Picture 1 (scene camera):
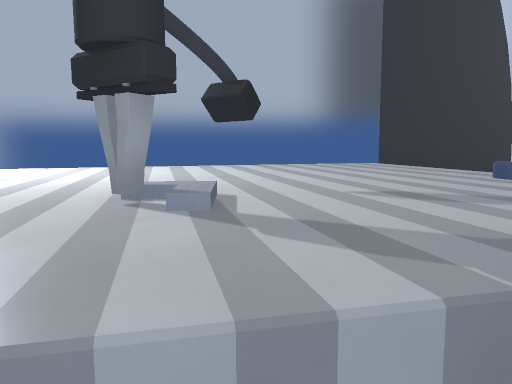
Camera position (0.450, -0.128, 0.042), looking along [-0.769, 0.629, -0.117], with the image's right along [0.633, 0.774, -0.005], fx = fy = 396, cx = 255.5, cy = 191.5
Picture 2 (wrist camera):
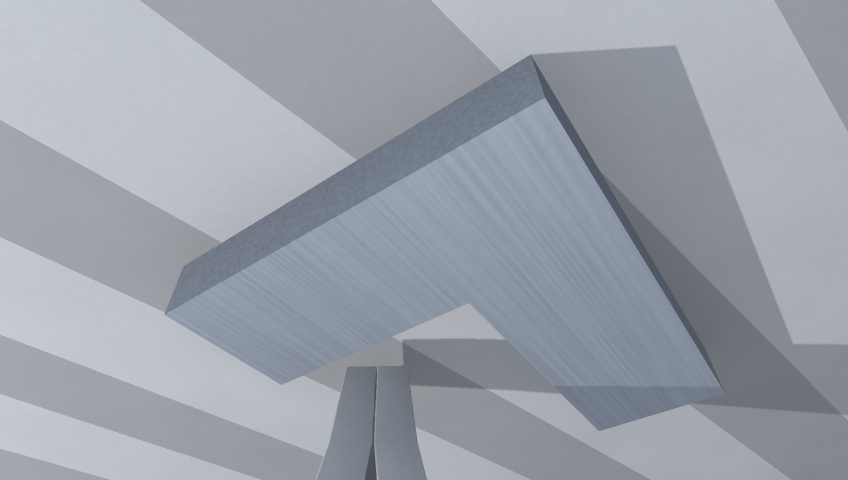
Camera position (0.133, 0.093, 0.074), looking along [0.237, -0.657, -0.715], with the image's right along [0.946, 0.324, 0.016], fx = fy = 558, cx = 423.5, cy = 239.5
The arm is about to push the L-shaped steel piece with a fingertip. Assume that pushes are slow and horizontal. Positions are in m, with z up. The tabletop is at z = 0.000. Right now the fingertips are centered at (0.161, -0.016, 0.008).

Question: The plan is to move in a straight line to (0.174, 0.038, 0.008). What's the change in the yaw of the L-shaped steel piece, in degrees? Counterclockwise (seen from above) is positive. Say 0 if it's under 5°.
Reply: 0

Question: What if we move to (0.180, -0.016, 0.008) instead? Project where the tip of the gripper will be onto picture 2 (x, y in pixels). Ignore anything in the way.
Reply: (458, 402)
